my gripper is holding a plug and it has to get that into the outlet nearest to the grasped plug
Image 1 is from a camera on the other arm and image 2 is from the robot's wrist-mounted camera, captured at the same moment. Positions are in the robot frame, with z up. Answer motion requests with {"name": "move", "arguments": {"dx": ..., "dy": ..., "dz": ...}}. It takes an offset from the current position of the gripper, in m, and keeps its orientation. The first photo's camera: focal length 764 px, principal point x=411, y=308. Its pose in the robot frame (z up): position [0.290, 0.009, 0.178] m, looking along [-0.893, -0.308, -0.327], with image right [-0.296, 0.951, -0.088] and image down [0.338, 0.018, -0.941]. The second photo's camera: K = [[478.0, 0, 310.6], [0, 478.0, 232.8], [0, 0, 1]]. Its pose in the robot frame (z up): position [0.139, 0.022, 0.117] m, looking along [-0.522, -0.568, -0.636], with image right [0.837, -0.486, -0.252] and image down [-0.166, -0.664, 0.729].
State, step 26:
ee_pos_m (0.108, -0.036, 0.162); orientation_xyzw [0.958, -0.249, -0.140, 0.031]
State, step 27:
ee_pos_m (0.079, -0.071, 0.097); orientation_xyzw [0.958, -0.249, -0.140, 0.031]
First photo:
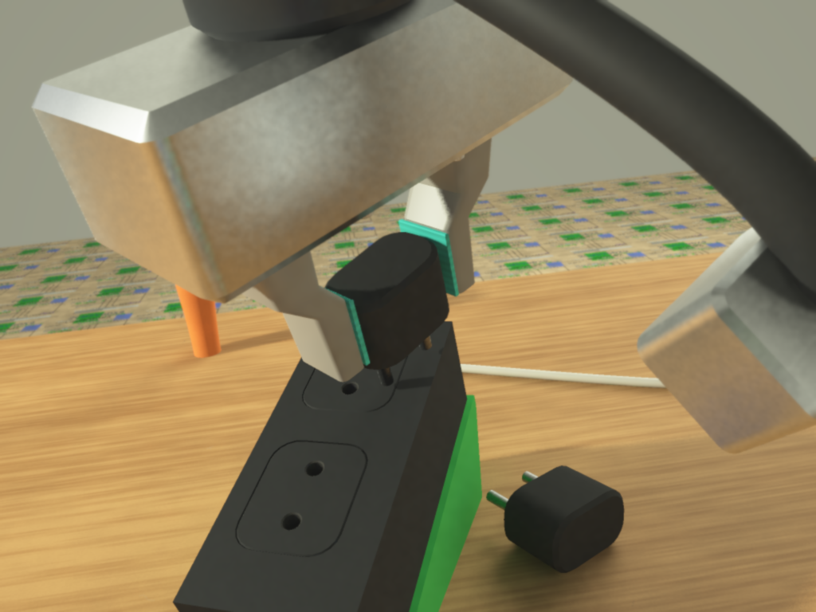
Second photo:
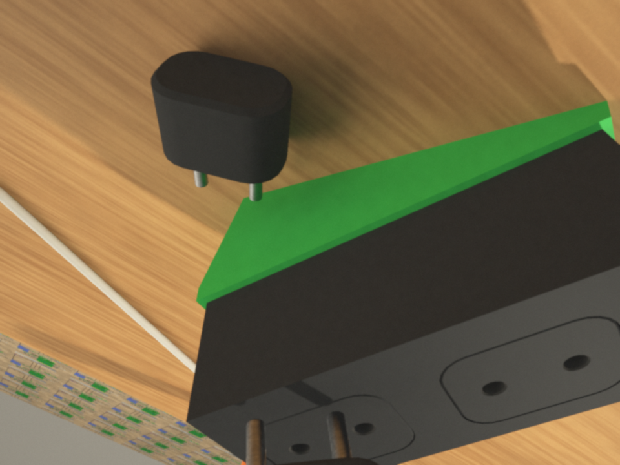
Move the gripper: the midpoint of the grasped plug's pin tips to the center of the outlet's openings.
{"name": "move", "arguments": {"dx": 0.000, "dy": -0.018, "dz": -0.003}}
